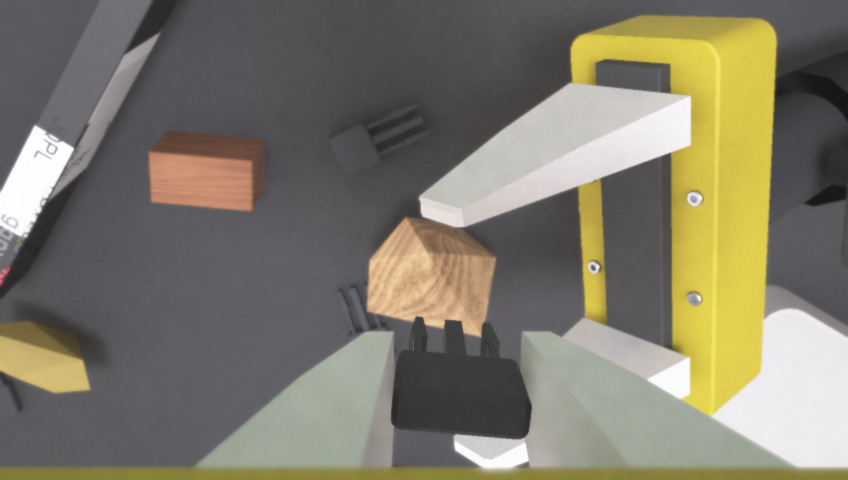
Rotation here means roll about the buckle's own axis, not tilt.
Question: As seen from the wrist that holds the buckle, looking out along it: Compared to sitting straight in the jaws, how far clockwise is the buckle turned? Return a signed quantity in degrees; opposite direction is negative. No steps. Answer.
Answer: 5
